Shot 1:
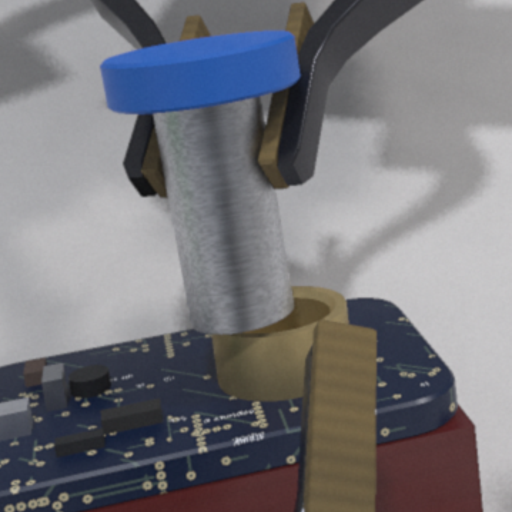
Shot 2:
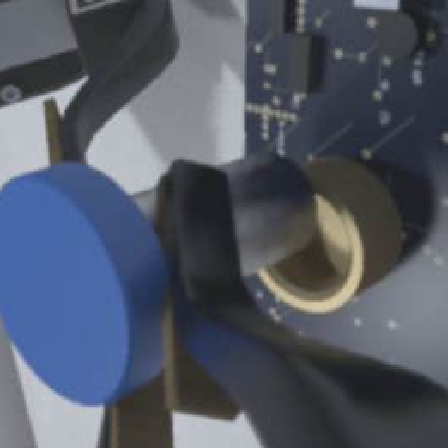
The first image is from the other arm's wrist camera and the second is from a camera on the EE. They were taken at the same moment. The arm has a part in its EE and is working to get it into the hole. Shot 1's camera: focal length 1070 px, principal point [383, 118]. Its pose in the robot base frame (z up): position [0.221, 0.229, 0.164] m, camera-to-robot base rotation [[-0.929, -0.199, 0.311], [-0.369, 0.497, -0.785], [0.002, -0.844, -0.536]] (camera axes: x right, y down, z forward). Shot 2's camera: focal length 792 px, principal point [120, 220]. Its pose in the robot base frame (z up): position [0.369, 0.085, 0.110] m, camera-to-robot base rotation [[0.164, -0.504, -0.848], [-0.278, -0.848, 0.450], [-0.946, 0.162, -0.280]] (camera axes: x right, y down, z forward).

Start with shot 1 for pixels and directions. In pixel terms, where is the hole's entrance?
[278, 310]

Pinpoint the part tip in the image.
[242, 313]

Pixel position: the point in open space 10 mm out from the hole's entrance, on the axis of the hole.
[269, 245]

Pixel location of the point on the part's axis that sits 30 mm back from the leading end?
[207, 107]

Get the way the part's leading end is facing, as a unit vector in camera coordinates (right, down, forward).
[0.14, 0.97, 0.18]

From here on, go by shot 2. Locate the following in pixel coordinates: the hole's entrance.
[299, 243]

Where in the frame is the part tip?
[272, 203]

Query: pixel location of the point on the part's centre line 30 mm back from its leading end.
[108, 269]

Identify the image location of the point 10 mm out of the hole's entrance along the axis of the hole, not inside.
[252, 266]

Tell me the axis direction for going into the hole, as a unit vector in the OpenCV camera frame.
[0.75, -0.29, 0.59]

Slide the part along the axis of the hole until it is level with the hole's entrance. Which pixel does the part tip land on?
[281, 200]

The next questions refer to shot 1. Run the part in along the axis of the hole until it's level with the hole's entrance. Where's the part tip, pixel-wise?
[244, 325]

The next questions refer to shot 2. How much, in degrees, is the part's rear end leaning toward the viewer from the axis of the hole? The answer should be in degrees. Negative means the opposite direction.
2

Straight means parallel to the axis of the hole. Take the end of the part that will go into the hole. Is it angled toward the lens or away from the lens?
Away from the lens

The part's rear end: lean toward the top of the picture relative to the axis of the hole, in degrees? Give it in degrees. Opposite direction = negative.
1
